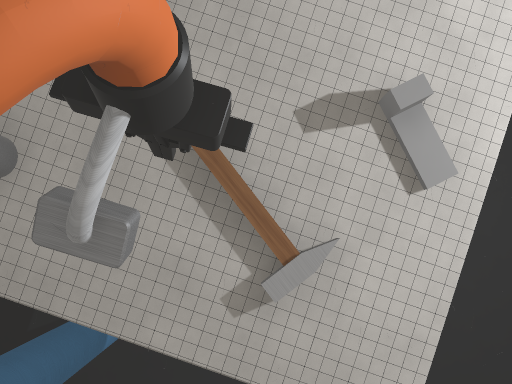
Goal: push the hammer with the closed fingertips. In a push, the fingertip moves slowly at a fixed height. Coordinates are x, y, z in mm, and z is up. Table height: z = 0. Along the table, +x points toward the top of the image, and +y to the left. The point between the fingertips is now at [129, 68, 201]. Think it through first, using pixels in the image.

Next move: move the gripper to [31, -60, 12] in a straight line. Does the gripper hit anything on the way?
Path of the gripper's tip: [165, 153] to [307, 264]
Height above the table: 201 mm to 12 mm
After 230 mm, a finger hits the hammer at [301, 254].
Answer: Yes.
